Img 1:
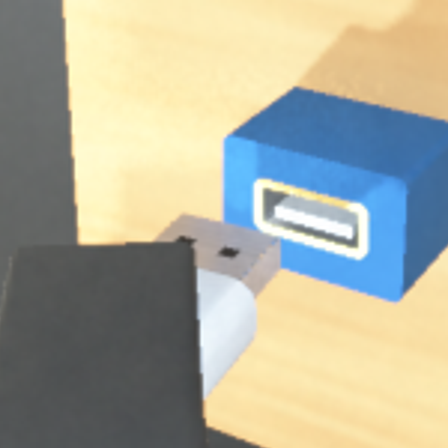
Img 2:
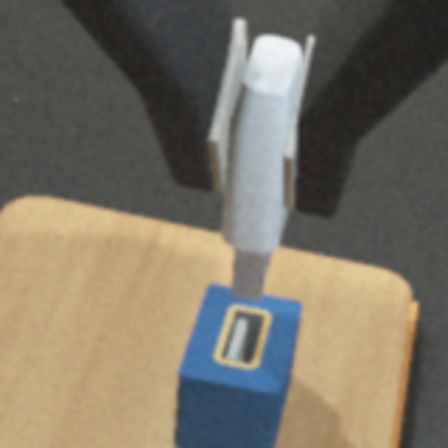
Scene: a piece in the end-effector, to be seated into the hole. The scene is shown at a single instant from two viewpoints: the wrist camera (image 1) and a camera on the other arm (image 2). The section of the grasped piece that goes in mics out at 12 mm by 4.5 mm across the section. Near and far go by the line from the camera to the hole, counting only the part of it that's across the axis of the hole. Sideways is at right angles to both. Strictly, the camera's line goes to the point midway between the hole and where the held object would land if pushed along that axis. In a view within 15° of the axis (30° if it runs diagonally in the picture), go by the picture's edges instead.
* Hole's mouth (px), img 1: (310, 217)
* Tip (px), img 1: (230, 240)
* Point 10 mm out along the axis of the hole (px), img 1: (265, 257)
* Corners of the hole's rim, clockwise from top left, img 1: (262, 185), (360, 212), (359, 251), (262, 223)
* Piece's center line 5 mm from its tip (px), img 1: (210, 262)
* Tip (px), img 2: (252, 273)
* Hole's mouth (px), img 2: (243, 336)
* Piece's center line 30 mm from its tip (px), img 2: (267, 113)
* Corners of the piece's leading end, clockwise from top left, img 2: (245, 245), (273, 251), (259, 303), (229, 297)
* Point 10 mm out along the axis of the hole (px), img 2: (249, 286)
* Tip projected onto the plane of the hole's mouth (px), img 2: (247, 314)
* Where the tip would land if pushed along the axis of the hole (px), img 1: (268, 208)

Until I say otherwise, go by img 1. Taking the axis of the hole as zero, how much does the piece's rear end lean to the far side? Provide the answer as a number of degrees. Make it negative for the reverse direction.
-3

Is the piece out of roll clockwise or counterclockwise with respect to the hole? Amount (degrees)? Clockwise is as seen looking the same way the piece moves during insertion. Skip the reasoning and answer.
0°

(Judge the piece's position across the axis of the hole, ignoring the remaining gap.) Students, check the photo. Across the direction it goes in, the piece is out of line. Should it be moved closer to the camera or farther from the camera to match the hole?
Closer

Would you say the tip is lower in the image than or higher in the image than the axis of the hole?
Higher

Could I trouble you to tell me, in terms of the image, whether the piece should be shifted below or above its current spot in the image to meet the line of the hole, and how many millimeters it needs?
Below, 3.8 mm
